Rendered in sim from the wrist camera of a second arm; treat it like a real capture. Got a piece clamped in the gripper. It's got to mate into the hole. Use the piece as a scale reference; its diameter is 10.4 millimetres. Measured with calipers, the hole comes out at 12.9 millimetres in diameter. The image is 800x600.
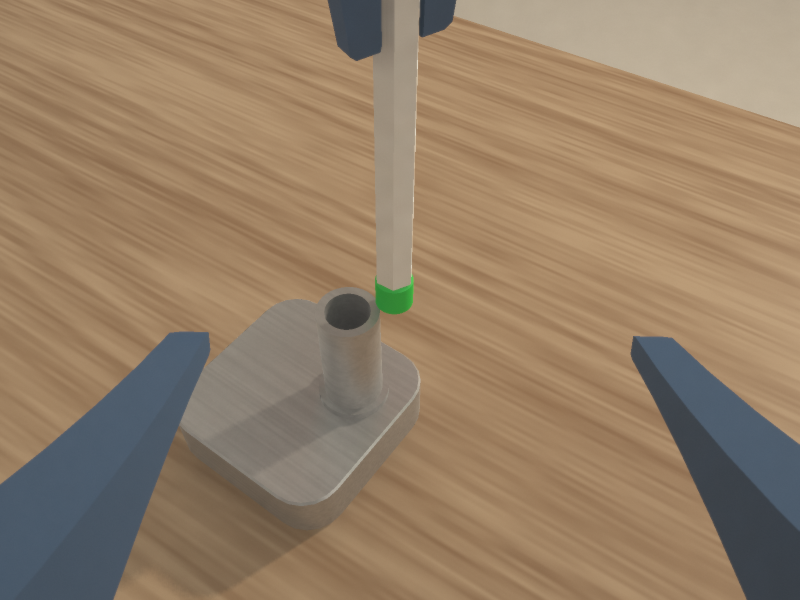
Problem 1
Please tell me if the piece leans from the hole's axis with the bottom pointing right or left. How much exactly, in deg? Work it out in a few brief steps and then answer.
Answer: Bottom at [394, 302]
50 mm back along its center line: [395, 154]
If it were straight, that would be at [392, 160]
The difference has a component of 3.6 px right
At about 4.4 px/mm, that's 3.6 / 4.4 = 0.8 mm
Its upper end leans asin(0.8 / 50) = 1° that way, so its bottom points left
Final answer: 1 deg left
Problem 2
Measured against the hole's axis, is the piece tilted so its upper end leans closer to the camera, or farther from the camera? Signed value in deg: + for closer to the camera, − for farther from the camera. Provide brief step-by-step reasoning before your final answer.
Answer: If it were straight, the piece would be seen about 40° from end-on
It's seen about 43° from end-on
Its upper end leans 43 - 40 = 3° farther from the camera, so its bottom points closer to the camera
Final answer: -3
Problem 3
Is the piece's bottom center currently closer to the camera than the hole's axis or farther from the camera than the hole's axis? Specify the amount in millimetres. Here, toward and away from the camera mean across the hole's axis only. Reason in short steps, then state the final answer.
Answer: Bottom at [394, 302], hole at [347, 311]
Gap along the axis ≈ 1.4 mm
Pushed straight in, it lands at [394, 306]
Its miss has a component of 2.8 px farther from the camera
Scale that way ≈ 2.78 px/mm
Offset = 2.8 / 2.78 = 1.0 mm
Final answer: 1.0 mm farther
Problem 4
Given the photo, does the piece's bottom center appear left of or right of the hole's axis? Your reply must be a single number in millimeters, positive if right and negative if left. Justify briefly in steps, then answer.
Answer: Bottom at [394, 302], hole at [347, 311]
Gap along the axis ≈ 1.4 mm
Pushed straight in, it lands at [394, 306]
Its miss has a component of 47.0 px right
Scale that way ≈ 3.61 px/mm
Offset = 47.0 / 3.61 = 13.0 mm
Final answer: 13.0
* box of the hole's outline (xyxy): [324, 293, 370, 329]
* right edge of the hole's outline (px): [370, 310]
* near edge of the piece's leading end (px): [395, 314]
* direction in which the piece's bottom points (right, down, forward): [-0.01, 0.68, 0.73]
